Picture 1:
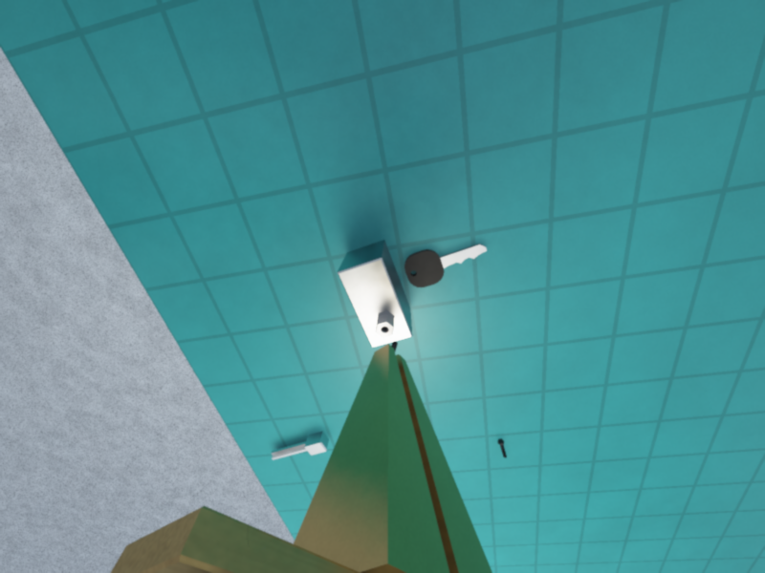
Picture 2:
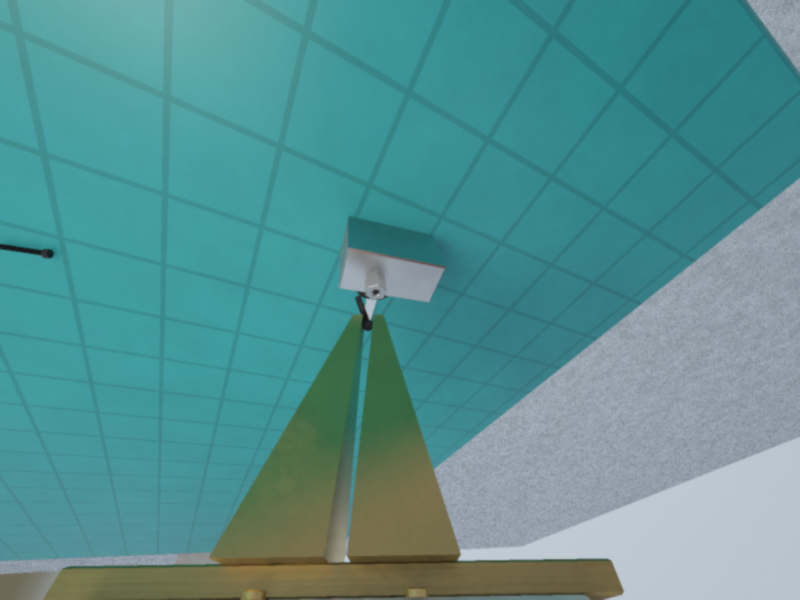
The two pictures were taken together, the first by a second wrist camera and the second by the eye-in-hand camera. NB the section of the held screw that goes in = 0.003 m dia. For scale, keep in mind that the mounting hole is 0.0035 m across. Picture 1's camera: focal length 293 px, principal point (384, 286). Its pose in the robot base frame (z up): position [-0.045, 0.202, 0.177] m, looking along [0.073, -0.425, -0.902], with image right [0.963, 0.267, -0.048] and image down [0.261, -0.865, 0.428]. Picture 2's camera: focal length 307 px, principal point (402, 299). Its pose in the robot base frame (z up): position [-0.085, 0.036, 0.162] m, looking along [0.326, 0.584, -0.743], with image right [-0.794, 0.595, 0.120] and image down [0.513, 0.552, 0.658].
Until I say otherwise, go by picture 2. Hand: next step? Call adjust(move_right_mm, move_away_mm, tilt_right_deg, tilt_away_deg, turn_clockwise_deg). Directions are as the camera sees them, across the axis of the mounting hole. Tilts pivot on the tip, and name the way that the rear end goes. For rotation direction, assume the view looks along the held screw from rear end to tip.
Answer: adjust(8.9, -0.5, -13, 0, 0)
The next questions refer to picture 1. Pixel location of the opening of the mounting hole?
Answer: (384, 329)
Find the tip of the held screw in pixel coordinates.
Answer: (395, 343)
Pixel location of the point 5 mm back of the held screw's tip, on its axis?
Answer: (393, 347)
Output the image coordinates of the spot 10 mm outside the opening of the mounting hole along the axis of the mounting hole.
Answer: (383, 340)
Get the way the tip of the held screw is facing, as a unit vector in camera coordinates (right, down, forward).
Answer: [0.18, -0.25, 0.95]
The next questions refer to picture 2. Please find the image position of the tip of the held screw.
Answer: (357, 297)
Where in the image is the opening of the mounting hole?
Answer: (376, 292)
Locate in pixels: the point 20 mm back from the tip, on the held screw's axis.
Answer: (368, 326)
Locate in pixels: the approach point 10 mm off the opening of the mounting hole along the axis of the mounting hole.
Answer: (377, 306)
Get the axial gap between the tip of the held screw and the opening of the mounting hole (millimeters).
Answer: 2.3 mm
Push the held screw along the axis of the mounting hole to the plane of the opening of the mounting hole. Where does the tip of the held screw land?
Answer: (357, 294)
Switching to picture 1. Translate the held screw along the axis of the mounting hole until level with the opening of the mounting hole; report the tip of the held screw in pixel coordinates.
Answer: (395, 340)
